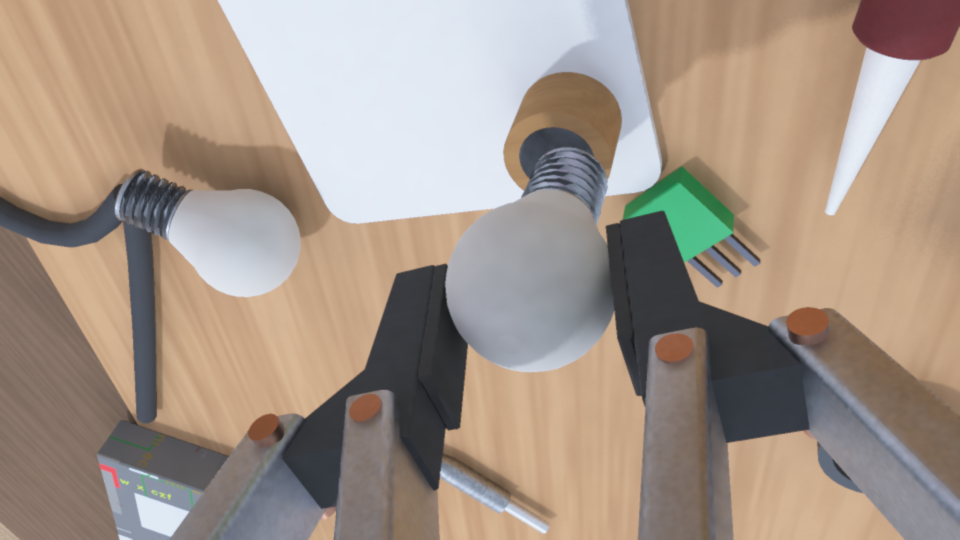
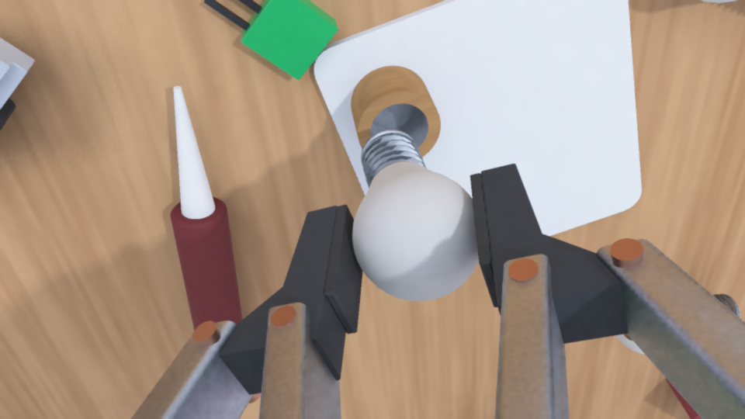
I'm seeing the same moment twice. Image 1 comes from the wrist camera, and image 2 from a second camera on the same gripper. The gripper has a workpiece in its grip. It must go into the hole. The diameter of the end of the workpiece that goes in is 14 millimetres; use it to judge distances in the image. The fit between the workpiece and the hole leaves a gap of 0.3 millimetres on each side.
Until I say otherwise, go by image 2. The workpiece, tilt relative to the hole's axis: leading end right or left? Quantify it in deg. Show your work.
Leading end at (388, 153)
30 mm back along its center line: (417, 234)
If it were straight, that would be at (412, 231)
The difference has a component of 3.5 px right
At about 4.99 px/mm, that's 3.5 / 4.99 = 0.7 mm
Its back end leans asin(0.7 / 30) = 1° that way, so its leading end points left
Final answer: Left, 1°
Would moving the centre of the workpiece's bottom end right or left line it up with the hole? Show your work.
Leading end at (388, 153), hole at (399, 130)
Gap along the axis ≈ 7.5 mm
Pushed straight in, it lands at (383, 137)
Its miss has a component of 17.2 px left
Scale that way ≈ 4.06 px/mm
Offset = 17.2 / 4.06 = 4.2 mm
Final answer: Right
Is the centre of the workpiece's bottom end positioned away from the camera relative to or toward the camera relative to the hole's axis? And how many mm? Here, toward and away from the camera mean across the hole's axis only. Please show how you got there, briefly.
Image 2: leading end at (388, 153), hole at (399, 130)
Image 1: leading end at (570, 178), hole at (556, 160)
Let g be the gap along the axis, d the offset away from image 2's camera, and s the offset to the right in image 2
s ≈ -4.2 mm
In image 2 it looks 4.3 mm out along the axis: 0.52 g + 0.85 d + 0.02 s = 4.3
In image 1 it looks 2.3 mm out along the axis: 0.59 g - 0.71 d + 0.38 s = 2.3
Solving: g = 7.4 mm, d = 0.6 mm
Final answer: Away, 0.6 mm
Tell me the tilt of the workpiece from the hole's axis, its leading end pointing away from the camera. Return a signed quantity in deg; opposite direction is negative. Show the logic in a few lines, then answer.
If it were straight, the workpiece would be seen about 33° from end-on
It's seen about 35° from end-on
Its back end leans 35 - 33 = 2° away from the camera, so its leading end points toward the camera
Final answer: -2
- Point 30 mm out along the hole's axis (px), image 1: (523, 264)
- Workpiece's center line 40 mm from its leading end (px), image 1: (515, 329)
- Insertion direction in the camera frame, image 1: [0.25, -0.66, 0.71]
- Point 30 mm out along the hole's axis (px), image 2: (424, 201)
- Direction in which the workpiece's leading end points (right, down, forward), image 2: [-0.17, -0.62, 0.77]
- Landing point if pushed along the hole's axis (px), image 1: (577, 155)
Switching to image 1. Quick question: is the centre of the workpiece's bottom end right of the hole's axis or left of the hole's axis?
Right
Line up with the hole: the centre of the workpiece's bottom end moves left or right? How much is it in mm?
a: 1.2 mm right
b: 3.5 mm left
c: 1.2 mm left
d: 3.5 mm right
b
